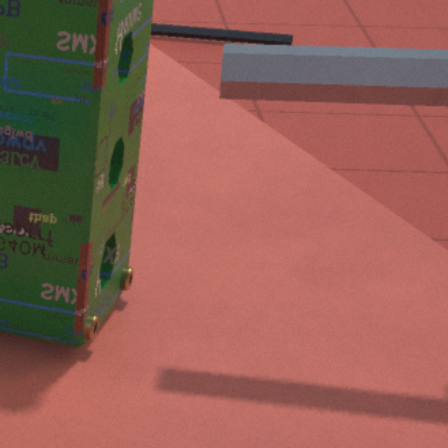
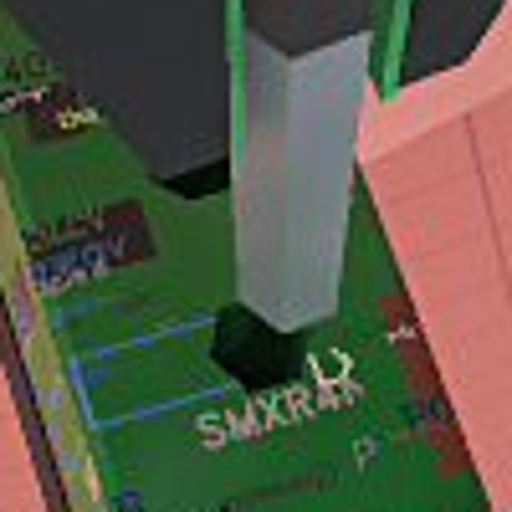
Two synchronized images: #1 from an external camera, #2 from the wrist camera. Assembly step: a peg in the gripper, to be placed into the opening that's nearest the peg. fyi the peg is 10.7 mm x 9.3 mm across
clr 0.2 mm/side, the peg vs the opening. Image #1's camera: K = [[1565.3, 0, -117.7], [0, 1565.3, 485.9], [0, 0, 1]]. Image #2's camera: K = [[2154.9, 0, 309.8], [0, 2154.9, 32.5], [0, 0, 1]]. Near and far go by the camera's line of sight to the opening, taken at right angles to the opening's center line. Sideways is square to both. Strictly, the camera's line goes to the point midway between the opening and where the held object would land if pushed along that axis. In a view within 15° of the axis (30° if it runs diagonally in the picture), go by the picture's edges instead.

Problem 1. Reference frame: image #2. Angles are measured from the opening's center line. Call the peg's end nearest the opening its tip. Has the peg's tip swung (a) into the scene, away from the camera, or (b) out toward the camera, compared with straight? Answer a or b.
a

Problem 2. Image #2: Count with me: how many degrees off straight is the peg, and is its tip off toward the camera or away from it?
9 degrees, away from the camera.

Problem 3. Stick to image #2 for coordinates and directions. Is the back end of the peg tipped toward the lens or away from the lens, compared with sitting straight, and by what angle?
Toward the lens, 9°

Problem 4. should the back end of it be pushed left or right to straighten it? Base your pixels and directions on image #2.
right
